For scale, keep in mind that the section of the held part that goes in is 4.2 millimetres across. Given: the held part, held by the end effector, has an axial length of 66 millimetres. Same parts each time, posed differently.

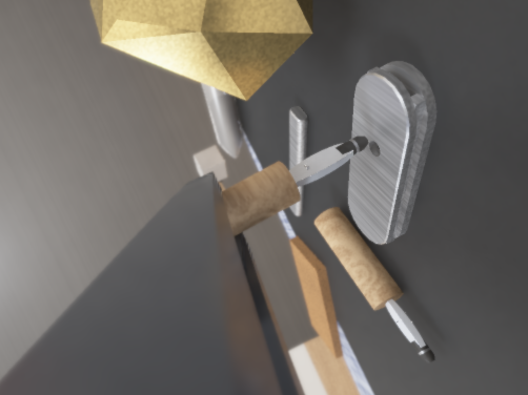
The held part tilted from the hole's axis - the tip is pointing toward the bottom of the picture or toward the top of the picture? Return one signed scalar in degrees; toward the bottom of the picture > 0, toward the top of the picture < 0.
-3
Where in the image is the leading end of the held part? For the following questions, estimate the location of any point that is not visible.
[365, 140]
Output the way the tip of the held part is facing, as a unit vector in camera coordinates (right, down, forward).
[0.88, -0.47, 0.01]

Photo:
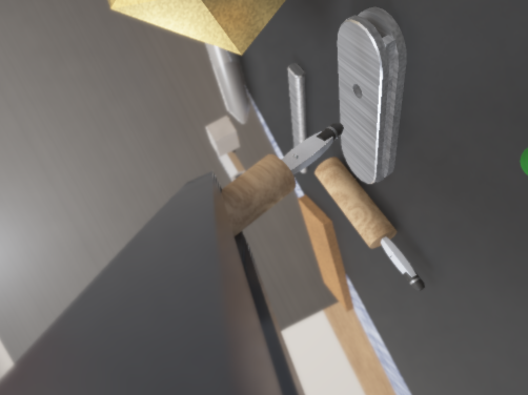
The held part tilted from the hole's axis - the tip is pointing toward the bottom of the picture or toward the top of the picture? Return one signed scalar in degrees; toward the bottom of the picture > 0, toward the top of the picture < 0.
-9
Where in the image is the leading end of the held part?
[340, 126]
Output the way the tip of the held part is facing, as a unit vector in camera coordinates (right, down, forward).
[0.78, -0.59, 0.20]

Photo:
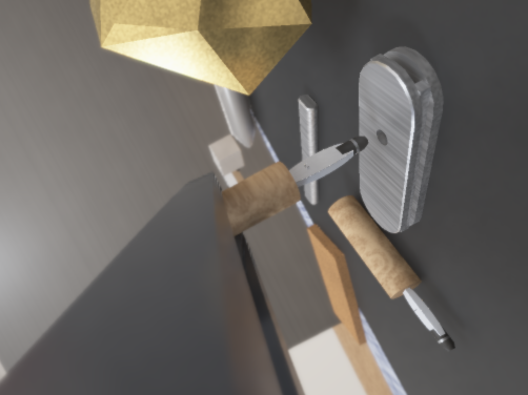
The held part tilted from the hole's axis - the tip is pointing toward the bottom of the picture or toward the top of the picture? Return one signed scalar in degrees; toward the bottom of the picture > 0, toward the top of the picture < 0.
-1
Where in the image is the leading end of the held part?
[365, 140]
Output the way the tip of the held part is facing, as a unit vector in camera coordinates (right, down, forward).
[0.88, -0.47, 0.01]

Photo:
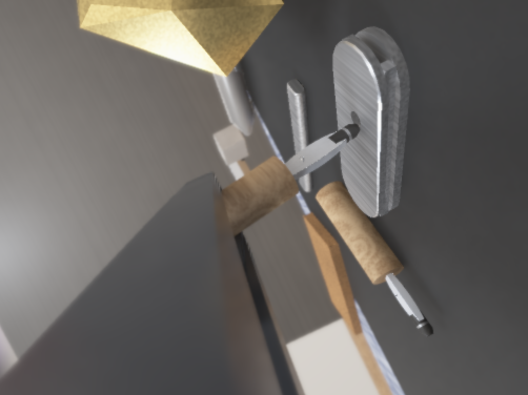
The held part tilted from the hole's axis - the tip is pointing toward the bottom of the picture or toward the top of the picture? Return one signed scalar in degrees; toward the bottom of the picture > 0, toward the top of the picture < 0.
-7
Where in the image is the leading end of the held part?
[356, 127]
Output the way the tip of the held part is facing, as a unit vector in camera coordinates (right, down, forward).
[0.83, -0.55, 0.03]

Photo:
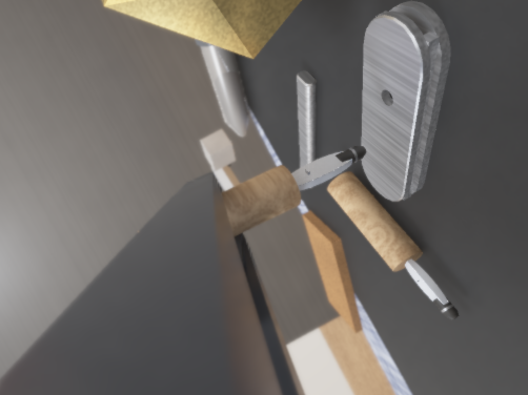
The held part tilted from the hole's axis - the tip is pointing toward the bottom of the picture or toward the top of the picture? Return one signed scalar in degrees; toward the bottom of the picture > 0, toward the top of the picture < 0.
3
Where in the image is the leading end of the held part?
[363, 150]
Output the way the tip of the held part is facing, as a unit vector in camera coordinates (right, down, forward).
[0.90, -0.43, 0.10]
